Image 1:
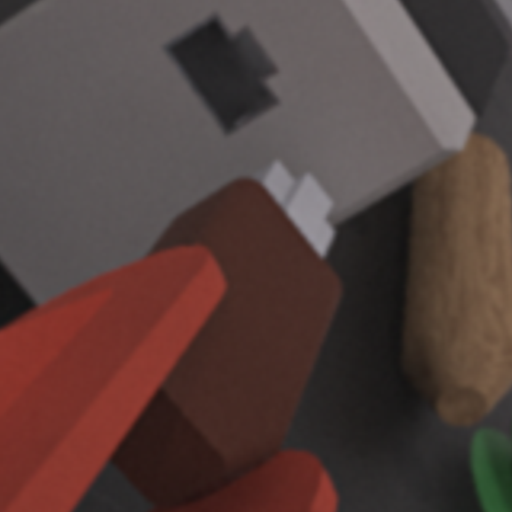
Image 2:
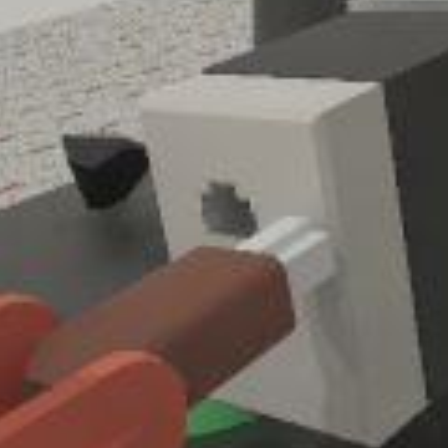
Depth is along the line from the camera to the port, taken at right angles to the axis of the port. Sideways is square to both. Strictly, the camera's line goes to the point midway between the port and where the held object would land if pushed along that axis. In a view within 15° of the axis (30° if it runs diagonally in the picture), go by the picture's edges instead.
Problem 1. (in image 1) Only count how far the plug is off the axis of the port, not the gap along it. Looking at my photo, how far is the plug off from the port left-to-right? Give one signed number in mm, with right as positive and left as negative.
+7 mm
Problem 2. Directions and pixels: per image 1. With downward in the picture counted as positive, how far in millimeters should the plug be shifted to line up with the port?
-17 mm
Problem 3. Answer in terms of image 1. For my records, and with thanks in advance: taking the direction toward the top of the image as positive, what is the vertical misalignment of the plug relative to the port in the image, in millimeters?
-17 mm
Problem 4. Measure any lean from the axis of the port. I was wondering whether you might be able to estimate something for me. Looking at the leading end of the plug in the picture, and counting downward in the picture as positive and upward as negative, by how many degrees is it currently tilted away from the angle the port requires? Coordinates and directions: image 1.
-3.2°
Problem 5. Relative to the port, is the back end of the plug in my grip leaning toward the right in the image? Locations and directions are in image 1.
Yes
